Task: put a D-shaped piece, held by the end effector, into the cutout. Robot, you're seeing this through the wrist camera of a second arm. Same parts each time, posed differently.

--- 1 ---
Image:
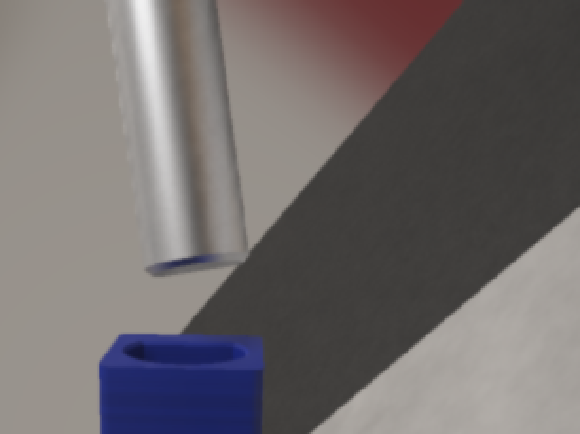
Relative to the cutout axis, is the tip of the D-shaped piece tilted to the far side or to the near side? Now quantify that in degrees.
Near side, 13 degrees
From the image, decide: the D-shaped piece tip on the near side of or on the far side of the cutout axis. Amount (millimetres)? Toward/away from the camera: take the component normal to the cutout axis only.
Far side, 2.8 mm
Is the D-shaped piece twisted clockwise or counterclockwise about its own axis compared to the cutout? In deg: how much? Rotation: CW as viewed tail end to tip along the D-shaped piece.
Counterclockwise, 3 degrees
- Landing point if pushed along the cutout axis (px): (196, 346)

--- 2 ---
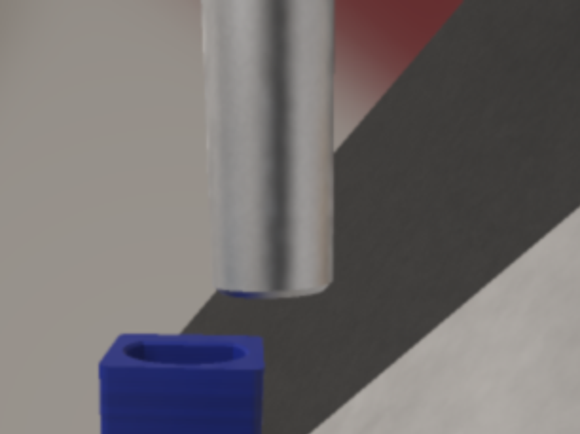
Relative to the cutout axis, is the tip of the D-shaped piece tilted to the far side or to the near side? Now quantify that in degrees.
0 degrees
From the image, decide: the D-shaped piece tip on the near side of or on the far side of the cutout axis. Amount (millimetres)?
Near side, 11.9 mm
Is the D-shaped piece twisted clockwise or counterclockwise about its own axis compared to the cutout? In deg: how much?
Counterclockwise, 2 degrees
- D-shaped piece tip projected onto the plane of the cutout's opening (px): (269, 370)

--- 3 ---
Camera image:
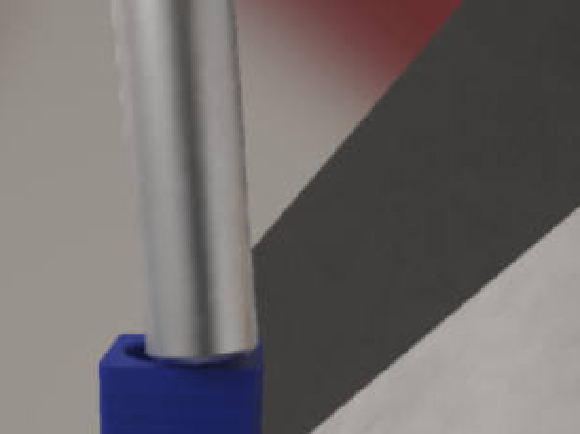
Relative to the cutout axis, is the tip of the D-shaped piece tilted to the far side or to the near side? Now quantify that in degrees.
Near side, 4 degrees
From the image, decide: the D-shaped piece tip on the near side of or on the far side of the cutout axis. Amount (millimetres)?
Near side, 7.2 mm
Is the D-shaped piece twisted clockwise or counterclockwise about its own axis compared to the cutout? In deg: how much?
Clockwise, 28 degrees
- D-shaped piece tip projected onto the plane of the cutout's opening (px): (202, 361)

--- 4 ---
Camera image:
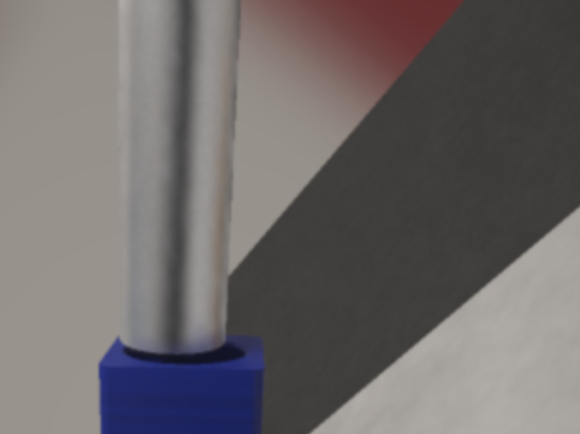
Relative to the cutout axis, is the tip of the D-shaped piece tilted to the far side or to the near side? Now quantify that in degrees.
Far side, 4 degrees
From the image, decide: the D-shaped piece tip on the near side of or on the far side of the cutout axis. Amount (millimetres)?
Far side, 0.3 mm
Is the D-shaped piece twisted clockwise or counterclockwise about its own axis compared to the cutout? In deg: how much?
Counterclockwise, 9 degrees
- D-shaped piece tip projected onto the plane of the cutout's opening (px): (172, 349)

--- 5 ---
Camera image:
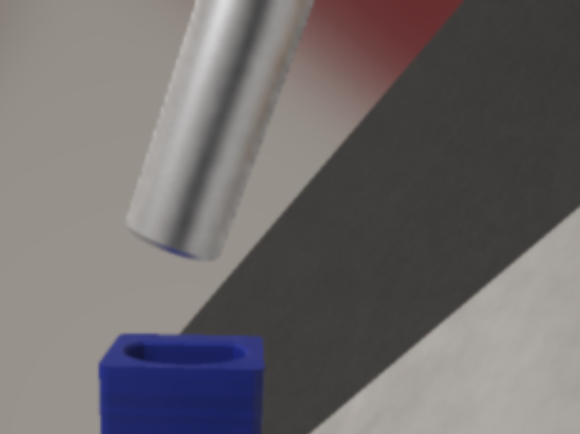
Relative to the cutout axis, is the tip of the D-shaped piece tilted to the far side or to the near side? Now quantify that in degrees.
Far side, 4 degrees
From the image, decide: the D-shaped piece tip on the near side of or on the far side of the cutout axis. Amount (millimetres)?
Far side, 12.3 mm
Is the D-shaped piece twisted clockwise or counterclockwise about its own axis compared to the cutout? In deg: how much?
Clockwise, 1 degree
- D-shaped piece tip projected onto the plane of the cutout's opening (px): (170, 333)

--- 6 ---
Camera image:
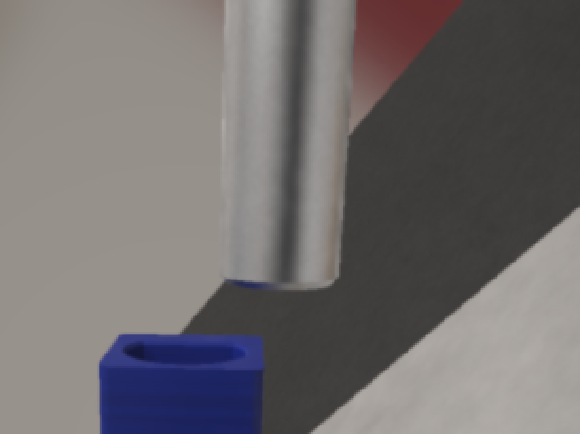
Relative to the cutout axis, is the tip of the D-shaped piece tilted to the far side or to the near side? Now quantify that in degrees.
0 degrees
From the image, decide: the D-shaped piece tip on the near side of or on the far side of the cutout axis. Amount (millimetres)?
Near side, 10.8 mm
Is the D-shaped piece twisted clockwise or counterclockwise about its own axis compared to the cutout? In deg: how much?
Counterclockwise, 4 degrees
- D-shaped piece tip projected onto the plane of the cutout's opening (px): (274, 368)

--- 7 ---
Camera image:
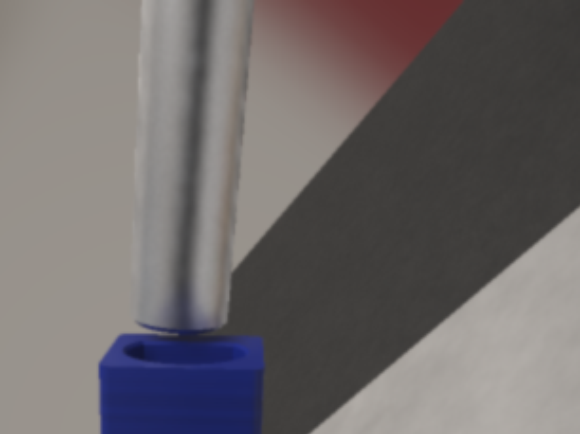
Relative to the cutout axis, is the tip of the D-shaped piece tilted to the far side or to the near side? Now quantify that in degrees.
Far side, 4 degrees
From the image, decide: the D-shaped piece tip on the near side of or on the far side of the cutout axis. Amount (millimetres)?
Far side, 11.5 mm
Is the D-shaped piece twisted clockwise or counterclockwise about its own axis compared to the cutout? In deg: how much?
0 degrees
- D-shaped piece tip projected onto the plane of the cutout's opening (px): (177, 334)

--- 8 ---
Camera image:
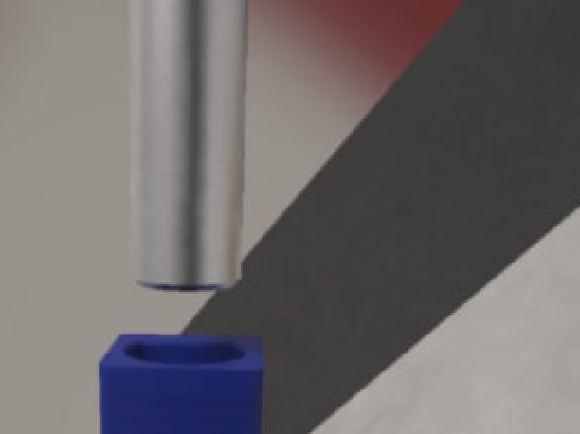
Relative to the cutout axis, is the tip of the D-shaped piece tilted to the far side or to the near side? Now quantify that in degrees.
0 degrees
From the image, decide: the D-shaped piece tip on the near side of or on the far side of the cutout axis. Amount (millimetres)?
0.0 mm
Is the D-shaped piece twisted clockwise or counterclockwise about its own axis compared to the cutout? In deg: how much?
0 degrees
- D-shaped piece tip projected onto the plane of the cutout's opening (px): (185, 349)
